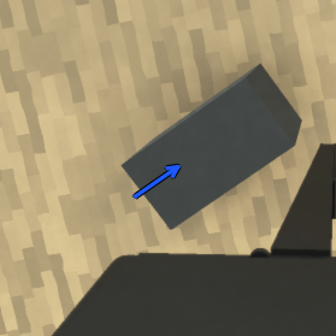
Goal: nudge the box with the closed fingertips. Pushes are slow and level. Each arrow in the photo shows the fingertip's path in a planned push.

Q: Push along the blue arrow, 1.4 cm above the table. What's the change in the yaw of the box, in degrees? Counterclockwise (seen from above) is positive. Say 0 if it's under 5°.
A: 0
